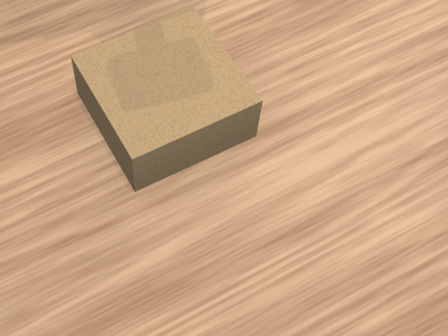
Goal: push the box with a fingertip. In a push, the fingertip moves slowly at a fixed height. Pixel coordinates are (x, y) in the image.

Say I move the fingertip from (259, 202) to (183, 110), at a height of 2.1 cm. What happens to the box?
It slides along with almost no turn.
